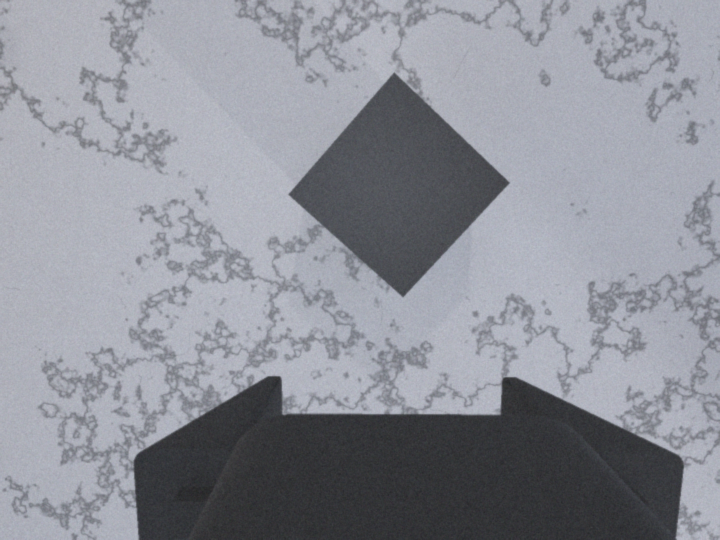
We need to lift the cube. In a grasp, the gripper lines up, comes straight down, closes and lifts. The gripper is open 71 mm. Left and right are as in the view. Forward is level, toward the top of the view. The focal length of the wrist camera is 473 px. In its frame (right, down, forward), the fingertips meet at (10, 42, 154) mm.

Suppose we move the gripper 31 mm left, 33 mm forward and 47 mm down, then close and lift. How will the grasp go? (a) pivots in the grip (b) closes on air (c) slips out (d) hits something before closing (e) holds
d
